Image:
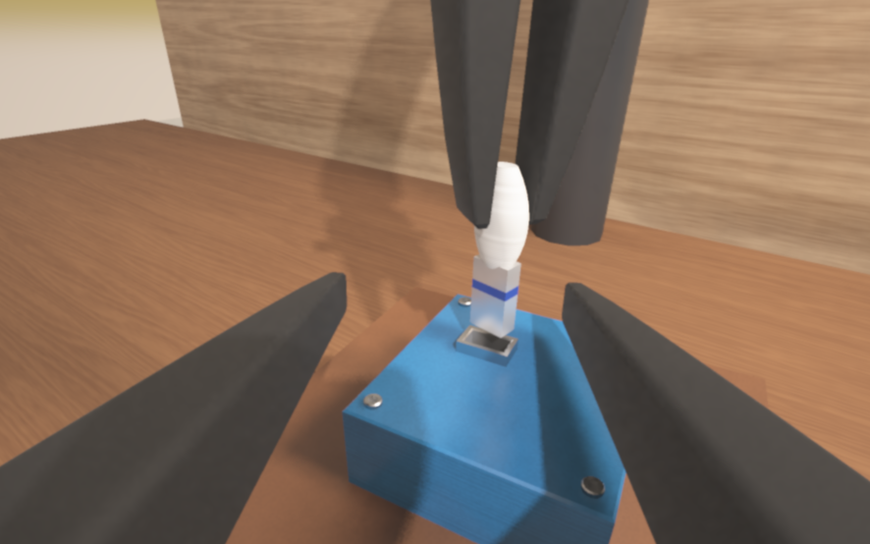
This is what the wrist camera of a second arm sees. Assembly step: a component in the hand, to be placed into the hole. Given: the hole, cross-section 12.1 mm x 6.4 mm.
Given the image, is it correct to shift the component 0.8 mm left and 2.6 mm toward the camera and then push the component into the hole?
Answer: Not yet. Roll the component 17 degrees counterclockwise, as seen from its back end. Then make that move, and push it straight in.
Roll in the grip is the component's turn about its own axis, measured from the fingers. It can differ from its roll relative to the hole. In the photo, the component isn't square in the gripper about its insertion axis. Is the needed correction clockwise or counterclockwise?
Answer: Clockwise
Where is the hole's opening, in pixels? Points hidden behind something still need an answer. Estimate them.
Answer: (487, 339)
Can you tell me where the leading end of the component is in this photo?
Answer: (491, 326)
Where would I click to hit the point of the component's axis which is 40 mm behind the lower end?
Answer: (502, 192)
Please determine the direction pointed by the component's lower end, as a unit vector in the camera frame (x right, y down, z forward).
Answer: [-0.01, 0.88, 0.48]
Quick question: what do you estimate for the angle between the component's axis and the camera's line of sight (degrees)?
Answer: 57 degrees
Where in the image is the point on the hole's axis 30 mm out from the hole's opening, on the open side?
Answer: (495, 243)
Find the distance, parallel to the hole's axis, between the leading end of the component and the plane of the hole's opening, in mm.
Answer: 3.0 mm
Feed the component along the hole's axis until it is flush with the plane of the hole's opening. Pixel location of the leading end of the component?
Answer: (490, 335)
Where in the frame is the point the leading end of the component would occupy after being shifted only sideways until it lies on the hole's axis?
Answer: (488, 331)
